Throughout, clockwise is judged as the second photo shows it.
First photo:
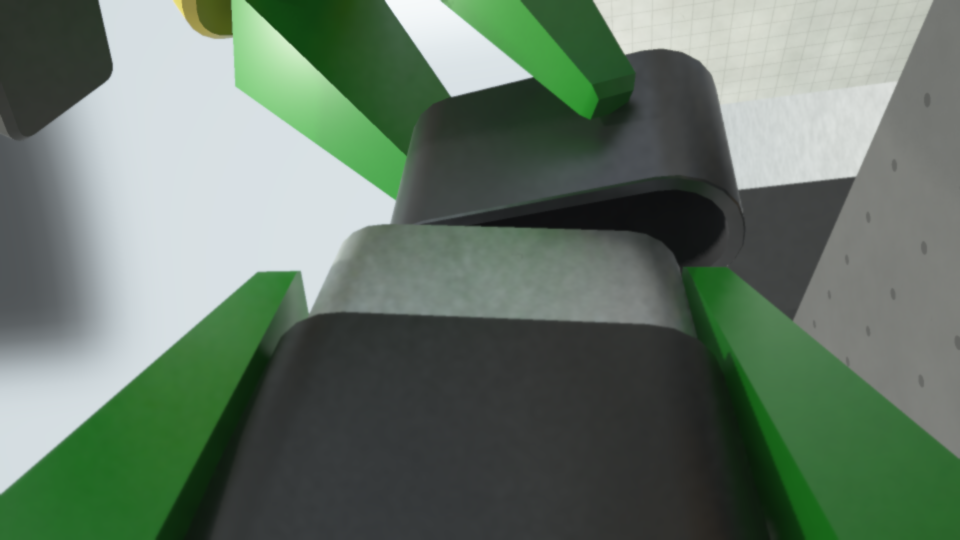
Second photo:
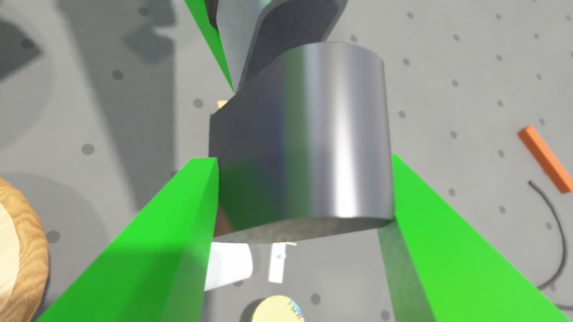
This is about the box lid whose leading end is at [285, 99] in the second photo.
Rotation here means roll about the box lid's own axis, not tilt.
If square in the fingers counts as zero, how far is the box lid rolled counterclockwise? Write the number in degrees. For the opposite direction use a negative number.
-32

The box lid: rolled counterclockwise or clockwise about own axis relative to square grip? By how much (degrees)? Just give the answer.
clockwise, 32°
